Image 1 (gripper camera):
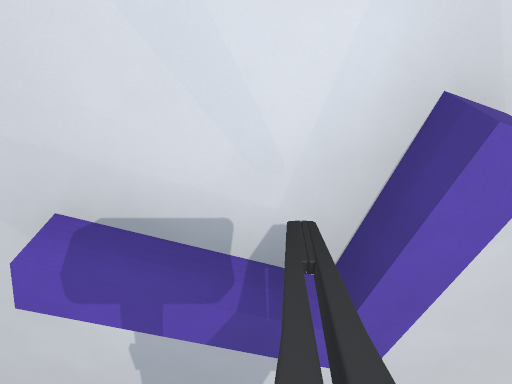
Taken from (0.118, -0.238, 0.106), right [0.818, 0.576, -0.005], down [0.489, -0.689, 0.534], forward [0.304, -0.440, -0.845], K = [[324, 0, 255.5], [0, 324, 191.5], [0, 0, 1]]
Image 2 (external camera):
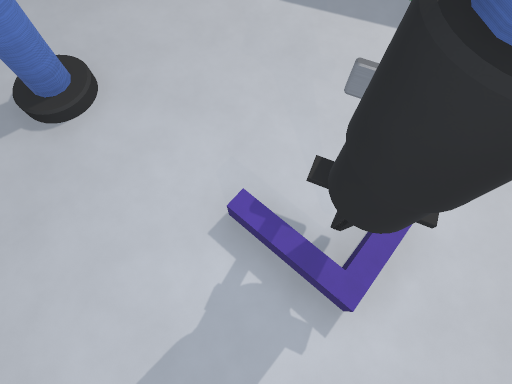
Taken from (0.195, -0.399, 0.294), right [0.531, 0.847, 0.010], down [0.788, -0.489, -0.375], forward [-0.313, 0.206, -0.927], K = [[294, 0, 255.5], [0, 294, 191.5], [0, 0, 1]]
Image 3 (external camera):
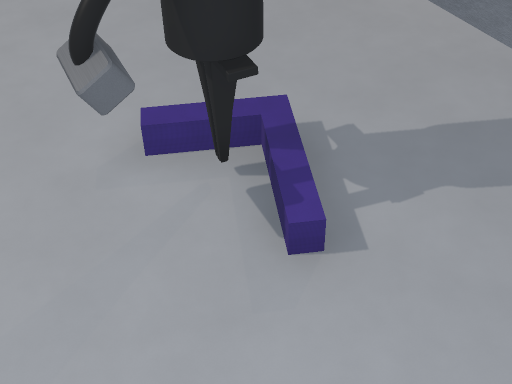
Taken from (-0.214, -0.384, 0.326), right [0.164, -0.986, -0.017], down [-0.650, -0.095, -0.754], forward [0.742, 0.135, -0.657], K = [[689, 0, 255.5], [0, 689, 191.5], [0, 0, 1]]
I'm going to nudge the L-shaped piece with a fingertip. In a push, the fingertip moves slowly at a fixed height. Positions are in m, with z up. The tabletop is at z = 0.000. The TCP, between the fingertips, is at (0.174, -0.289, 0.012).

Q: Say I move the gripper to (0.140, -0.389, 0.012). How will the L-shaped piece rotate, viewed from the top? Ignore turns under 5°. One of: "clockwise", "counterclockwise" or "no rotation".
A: counterclockwise

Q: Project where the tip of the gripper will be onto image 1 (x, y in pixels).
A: (110, 329)

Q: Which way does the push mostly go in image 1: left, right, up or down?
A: left

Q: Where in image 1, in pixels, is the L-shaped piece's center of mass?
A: (286, 274)

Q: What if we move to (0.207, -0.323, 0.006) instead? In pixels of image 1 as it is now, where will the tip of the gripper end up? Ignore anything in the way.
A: (308, 296)

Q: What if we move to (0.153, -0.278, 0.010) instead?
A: (271, 172)

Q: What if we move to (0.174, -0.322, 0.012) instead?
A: (250, 275)

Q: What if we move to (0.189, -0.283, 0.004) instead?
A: (338, 221)

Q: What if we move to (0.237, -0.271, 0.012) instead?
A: (451, 269)
